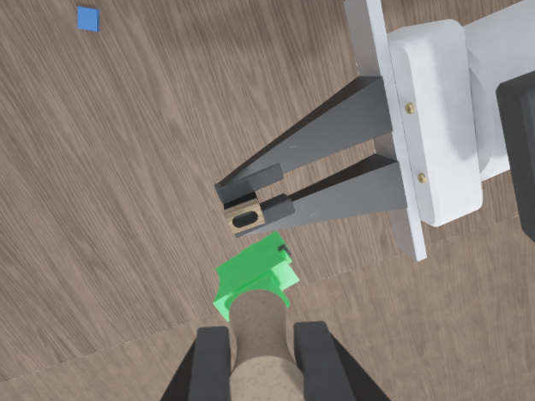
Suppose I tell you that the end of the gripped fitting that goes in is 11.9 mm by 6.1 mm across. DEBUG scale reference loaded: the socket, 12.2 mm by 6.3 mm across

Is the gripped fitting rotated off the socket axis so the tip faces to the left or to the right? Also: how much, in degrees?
2° right
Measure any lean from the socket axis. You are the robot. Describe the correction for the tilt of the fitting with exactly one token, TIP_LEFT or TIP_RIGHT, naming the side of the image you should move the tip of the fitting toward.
TIP_LEFT
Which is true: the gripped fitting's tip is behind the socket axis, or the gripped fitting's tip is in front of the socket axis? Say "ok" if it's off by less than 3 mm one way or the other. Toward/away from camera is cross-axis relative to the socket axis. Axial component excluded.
Behind
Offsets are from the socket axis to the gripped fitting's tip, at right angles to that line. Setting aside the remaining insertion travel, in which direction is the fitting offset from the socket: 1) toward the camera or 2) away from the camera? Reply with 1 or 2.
2
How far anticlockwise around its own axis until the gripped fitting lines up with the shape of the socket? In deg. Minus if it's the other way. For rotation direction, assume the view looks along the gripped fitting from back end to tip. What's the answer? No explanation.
-14
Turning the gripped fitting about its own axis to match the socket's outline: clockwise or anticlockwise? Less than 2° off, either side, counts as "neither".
Clockwise
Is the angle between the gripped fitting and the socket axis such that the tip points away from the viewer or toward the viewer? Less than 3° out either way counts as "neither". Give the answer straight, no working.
Away
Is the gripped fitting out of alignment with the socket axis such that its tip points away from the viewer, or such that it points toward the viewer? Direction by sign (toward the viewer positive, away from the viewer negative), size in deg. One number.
-4
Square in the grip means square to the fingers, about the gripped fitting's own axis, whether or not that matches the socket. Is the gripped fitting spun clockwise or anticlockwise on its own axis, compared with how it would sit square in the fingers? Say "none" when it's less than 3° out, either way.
Anticlockwise
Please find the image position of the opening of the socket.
(245, 219)
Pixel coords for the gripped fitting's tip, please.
(250, 252)
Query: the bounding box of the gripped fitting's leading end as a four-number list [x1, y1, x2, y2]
[238, 242, 263, 262]
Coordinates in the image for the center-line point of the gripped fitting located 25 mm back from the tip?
(254, 281)
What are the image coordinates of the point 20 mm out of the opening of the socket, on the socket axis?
(249, 238)
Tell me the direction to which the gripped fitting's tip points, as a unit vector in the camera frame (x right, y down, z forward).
[0.05, -0.38, 0.92]
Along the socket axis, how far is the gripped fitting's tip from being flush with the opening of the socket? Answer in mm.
22.4 mm
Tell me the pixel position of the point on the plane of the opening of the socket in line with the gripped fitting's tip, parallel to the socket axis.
(246, 230)
